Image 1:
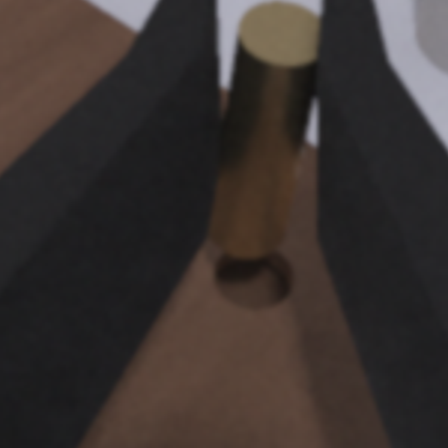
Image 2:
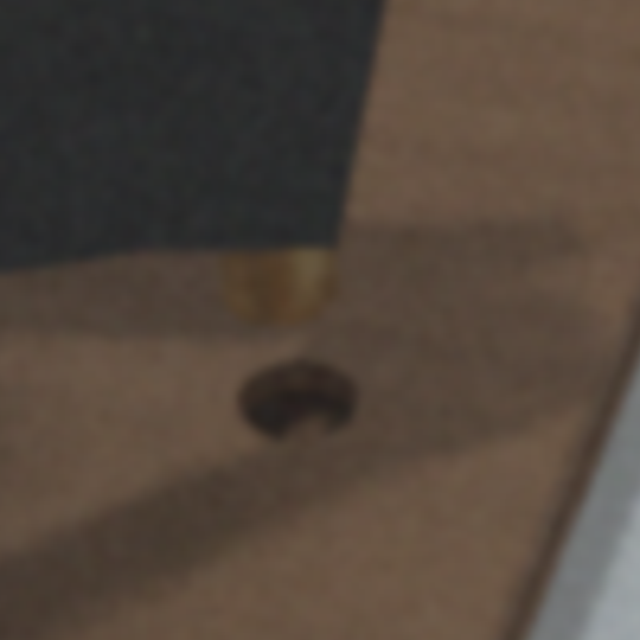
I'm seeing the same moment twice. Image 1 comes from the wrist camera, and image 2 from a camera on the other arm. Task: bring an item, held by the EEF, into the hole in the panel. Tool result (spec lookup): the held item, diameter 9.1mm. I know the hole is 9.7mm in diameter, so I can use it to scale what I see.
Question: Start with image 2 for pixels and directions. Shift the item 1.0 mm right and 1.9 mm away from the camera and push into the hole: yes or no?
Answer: No. That move goes the wrong way. Move the item 1.0 mm right and 1.9 mm toward the camera. Then push it straight in.
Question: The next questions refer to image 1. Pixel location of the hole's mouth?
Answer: (254,275)
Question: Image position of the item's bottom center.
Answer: (246,226)
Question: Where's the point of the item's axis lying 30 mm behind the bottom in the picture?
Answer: (281,42)
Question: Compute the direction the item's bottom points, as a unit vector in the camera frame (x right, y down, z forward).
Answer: [-0.20, 0.71, 0.68]
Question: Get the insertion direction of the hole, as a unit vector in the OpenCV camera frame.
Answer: [-0.20, 0.71, 0.68]
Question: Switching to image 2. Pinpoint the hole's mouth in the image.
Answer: (297,400)
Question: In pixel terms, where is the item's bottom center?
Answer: (279,287)
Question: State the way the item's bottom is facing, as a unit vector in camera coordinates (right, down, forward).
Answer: [0.05, 0.73, 0.68]
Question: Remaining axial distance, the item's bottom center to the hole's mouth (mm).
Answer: 10.1 mm
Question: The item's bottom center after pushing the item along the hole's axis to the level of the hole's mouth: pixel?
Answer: (284,385)
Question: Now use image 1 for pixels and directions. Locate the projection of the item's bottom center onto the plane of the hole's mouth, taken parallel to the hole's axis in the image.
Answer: (236,277)
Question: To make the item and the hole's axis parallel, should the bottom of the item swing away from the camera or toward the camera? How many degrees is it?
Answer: 0°
